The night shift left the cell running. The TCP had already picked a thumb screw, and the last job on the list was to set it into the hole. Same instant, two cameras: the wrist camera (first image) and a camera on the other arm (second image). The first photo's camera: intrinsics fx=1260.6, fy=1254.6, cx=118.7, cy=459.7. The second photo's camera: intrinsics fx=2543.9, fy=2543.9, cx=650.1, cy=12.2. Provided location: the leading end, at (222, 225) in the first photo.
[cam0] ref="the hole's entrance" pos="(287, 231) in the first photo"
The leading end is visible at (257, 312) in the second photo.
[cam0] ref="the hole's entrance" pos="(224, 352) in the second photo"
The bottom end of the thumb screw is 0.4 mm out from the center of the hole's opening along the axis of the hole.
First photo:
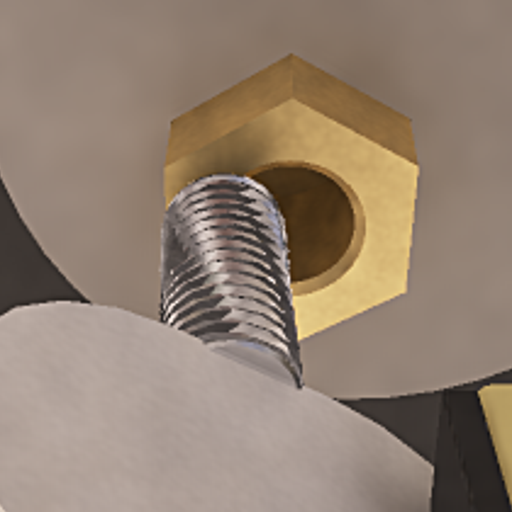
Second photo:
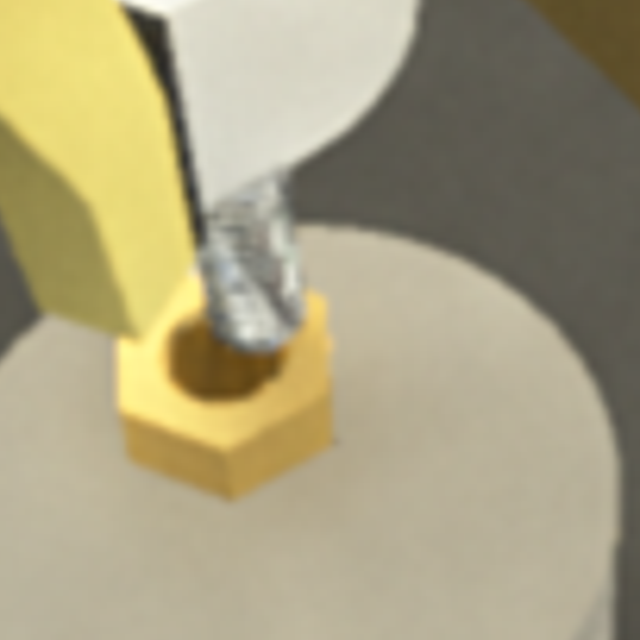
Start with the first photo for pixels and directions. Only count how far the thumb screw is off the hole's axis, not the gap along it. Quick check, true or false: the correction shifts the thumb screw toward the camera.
False
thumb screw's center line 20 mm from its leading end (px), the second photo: (235, 184)
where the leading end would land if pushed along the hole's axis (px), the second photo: (257, 315)
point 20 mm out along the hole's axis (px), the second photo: (207, 216)
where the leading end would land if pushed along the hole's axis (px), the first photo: (223, 223)

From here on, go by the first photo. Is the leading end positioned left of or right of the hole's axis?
left

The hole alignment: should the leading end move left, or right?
right
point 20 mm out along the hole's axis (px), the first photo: (288, 375)

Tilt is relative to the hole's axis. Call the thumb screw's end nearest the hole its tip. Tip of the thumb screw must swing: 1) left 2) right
2

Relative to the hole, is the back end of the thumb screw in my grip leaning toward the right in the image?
Yes
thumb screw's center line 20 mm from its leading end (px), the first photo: (228, 370)

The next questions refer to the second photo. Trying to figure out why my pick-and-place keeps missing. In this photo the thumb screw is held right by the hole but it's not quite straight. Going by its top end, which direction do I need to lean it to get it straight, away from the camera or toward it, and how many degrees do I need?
Away from the camera, 2°

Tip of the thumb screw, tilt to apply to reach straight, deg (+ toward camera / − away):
2°
